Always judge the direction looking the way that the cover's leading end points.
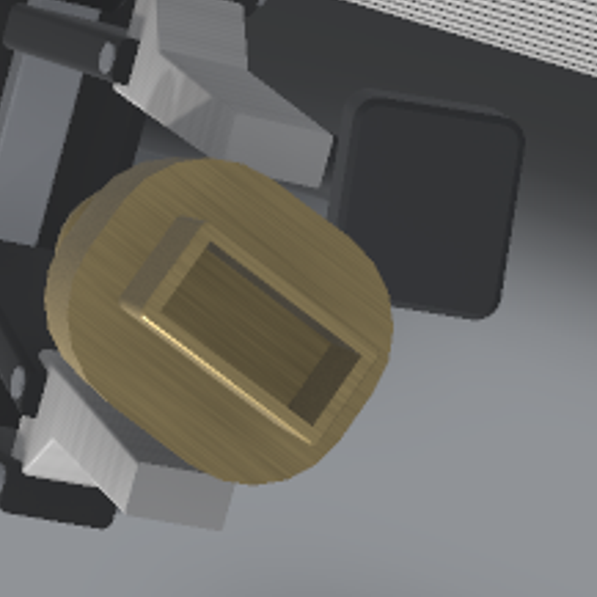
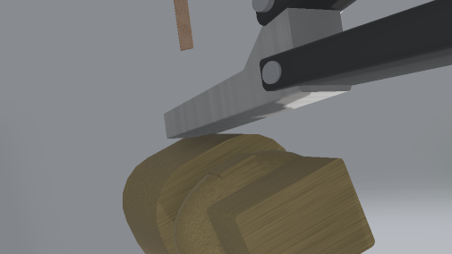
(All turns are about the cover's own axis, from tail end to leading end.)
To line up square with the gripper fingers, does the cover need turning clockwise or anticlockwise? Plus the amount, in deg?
clockwise, 23°
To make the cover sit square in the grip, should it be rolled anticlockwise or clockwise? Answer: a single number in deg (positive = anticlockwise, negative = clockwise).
-23
